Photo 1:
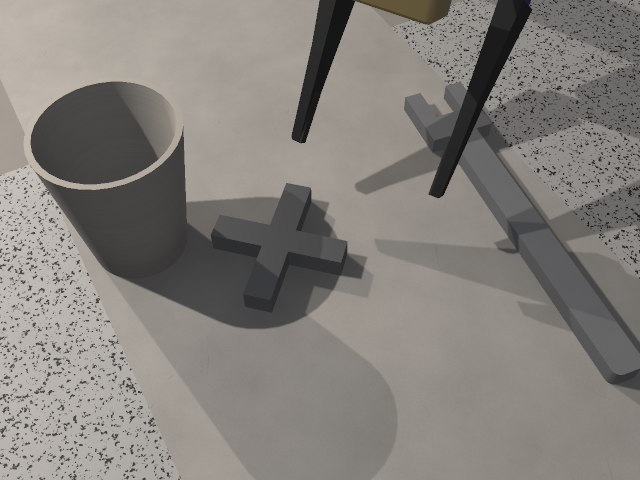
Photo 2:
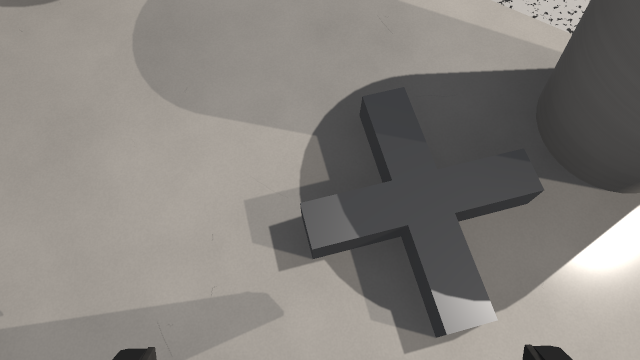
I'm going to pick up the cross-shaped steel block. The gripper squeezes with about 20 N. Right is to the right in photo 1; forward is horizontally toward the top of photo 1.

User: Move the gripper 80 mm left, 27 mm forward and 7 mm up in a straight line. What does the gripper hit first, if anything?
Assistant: Nothing
